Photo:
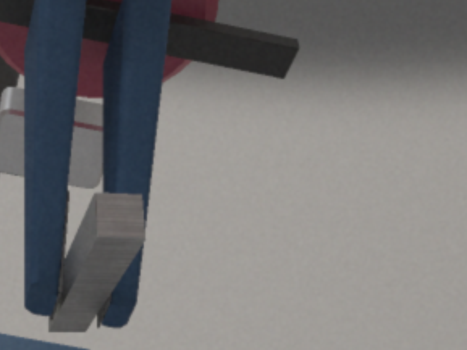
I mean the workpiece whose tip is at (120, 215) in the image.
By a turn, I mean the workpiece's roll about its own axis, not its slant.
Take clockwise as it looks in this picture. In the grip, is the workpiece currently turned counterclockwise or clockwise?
counterclockwise

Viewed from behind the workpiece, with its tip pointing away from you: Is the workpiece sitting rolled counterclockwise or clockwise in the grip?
clockwise
